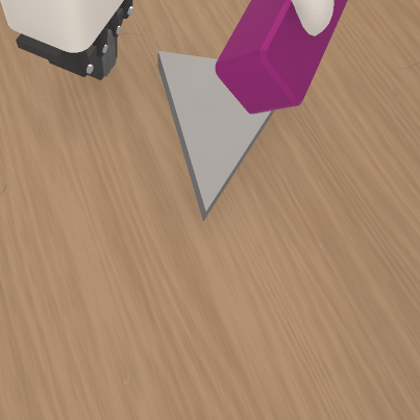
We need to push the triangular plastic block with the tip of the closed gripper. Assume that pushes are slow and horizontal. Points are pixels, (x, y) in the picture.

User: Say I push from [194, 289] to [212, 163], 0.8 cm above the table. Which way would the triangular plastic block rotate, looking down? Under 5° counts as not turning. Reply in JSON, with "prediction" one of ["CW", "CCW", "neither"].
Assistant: {"prediction": "neither"}
